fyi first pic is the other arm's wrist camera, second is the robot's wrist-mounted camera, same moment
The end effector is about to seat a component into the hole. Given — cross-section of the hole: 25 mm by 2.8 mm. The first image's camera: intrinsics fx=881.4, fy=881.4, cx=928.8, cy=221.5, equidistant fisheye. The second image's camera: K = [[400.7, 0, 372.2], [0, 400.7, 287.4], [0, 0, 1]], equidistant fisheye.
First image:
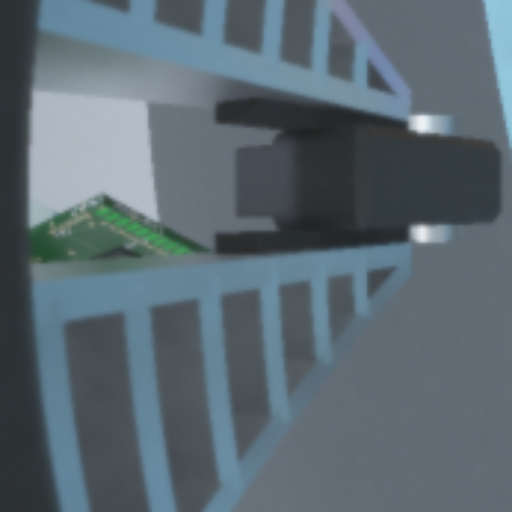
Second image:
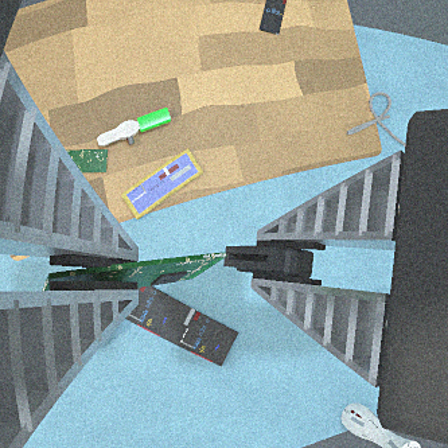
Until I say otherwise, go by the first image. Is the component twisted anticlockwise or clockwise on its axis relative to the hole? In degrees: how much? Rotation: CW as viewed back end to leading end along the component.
Anticlockwise, 23°

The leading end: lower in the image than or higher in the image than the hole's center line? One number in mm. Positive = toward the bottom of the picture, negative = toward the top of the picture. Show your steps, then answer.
Leading end at [160, 228], hole at [311, 184]
Gap along the axis ≈ 25.1 mm
Pushed straight in, it lands at [268, 227]
Its miss has a component of 40.9 px toward the bottom of the picture
Scale that way ≈ 7.41 px/mm
Offset = 40.9 / 7.41 = 5.5 mm
Answer: 5.5

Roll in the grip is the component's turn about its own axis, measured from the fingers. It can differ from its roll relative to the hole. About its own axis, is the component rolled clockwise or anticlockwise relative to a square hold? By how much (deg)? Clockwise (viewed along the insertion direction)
Anticlockwise, 17°

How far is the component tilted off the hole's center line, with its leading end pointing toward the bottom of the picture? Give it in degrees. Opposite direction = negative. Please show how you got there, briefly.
Leading end at [160, 228]
20 mm back along its center line: [94, 255]
If it were straight, that would be at [93, 229]
The difference has a component of 25.1 px toward the bottom of the picture
At about 6.36 px/mm, that's 25.1 / 6.36 = 3.9 mm
Its back end leans asin(3.9 / 20) = 11° that way, so its leading end points toward the top of the picture
Answer: -11

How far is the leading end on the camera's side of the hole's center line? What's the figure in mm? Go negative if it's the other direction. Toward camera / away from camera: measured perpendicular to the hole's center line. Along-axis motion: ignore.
9.3

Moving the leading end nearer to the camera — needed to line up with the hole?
No
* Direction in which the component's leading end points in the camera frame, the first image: [0.98, -0.21, -0.02]
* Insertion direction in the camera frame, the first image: [1.00, -0.01, -0.04]
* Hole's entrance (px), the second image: [246, 257]
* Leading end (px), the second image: [208, 266]
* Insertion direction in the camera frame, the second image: [0.52, 0.06, 0.85]
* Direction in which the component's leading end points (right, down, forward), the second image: [0.52, -0.14, 0.84]
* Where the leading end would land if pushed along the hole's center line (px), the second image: [259, 272]
